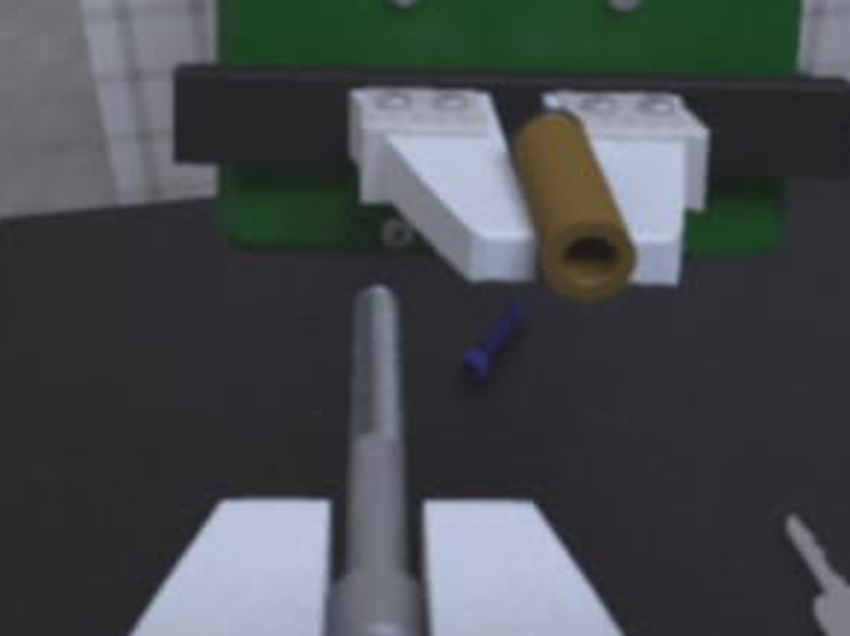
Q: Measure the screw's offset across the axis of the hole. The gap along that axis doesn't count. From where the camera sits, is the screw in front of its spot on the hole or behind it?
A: in front
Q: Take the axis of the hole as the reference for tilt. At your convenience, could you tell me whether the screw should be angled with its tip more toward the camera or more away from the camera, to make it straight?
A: Toward
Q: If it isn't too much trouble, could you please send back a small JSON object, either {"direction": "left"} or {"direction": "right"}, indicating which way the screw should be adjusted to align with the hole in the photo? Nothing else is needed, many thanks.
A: {"direction": "right"}
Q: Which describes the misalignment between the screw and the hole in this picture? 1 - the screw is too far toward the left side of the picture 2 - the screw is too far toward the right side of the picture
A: 1
